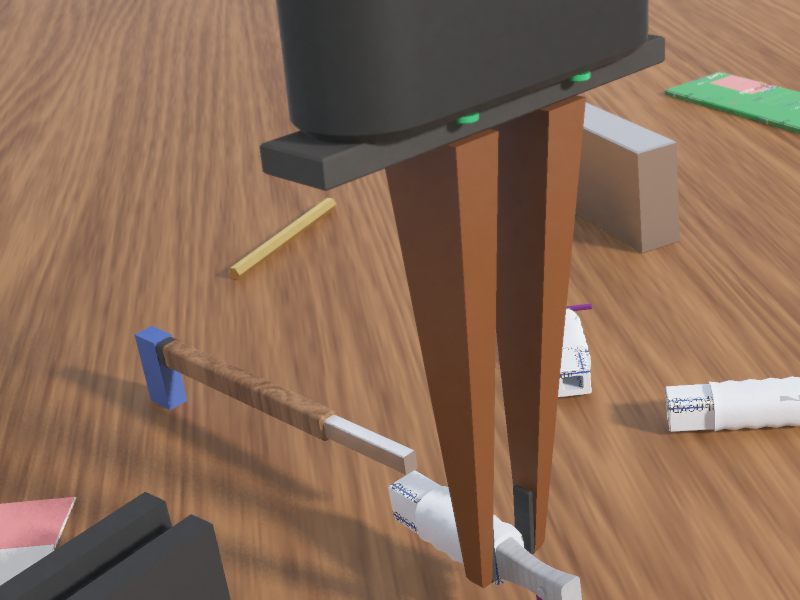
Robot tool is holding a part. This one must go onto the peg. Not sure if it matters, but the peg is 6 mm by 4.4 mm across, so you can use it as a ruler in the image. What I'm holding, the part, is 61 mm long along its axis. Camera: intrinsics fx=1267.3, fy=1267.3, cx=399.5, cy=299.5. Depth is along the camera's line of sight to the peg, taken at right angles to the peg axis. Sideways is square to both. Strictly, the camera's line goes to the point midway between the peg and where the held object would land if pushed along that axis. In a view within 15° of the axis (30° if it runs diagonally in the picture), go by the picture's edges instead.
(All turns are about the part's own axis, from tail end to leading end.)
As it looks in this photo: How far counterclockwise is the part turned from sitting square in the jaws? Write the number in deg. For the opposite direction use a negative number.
5

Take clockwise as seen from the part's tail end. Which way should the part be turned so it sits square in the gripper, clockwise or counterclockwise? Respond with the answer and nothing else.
Clockwise

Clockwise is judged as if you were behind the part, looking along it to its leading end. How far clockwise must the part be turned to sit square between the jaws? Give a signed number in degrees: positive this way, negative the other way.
5
